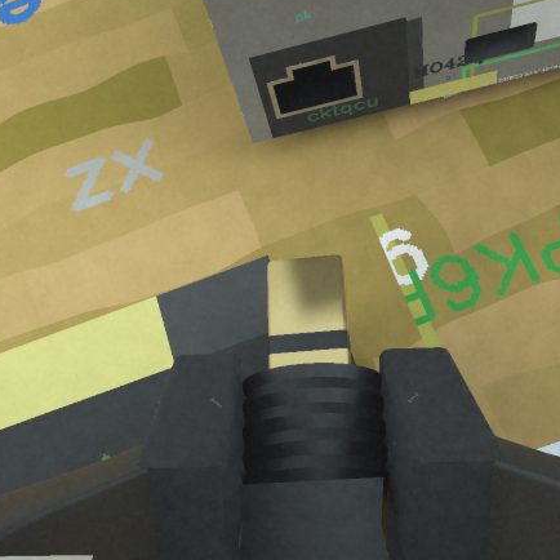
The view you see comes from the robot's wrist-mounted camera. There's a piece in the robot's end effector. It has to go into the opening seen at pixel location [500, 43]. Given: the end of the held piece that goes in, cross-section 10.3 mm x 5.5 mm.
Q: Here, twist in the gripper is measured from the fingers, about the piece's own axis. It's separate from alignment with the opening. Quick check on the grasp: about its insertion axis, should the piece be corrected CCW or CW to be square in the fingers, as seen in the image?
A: CW
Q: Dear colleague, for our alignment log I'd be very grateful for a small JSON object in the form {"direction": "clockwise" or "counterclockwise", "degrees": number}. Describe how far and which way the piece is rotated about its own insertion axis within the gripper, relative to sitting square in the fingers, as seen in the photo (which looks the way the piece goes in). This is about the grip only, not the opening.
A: {"direction": "counterclockwise", "degrees": 7}
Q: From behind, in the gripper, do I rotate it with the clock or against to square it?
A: with
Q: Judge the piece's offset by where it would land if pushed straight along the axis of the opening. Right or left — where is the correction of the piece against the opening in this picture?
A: Right
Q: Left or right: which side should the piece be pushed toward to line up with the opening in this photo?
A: right
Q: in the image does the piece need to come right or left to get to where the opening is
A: right
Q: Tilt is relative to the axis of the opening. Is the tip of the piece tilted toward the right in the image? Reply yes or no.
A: yes
